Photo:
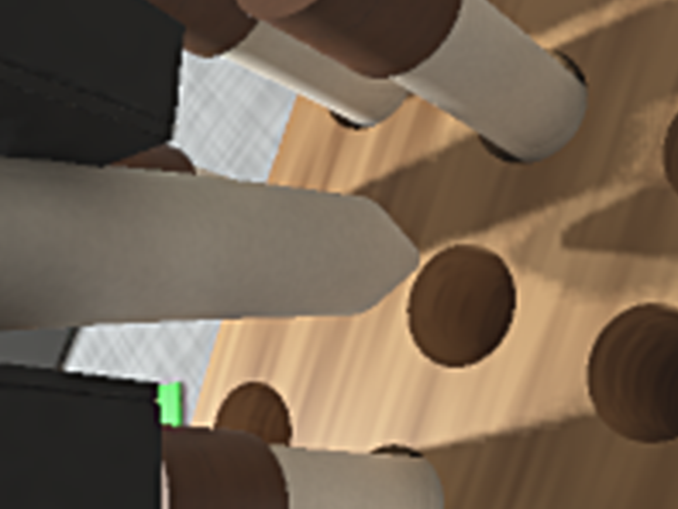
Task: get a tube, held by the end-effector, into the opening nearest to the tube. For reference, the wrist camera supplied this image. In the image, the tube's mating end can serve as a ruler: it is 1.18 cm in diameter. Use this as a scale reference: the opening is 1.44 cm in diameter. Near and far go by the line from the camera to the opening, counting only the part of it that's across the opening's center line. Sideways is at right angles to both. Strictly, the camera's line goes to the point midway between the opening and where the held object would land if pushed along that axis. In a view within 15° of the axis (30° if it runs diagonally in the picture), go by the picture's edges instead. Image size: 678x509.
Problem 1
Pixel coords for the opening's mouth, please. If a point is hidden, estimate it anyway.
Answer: [459, 305]
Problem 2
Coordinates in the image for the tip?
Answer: [409, 259]
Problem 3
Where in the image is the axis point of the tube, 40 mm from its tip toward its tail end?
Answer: [109, 245]
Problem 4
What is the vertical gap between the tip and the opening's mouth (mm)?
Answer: 8.9 mm
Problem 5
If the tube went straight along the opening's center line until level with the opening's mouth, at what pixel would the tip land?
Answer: [453, 276]
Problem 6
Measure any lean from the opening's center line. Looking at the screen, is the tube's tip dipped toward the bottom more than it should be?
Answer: No
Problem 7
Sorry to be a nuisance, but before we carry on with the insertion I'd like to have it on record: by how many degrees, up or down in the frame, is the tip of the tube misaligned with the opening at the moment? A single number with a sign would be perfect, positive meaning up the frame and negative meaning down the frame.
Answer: +9.2°
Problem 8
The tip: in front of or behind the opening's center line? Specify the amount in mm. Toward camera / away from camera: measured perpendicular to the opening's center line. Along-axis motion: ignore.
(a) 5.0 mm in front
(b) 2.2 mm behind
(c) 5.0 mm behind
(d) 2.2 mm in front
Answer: b
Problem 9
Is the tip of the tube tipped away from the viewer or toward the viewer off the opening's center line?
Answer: Away
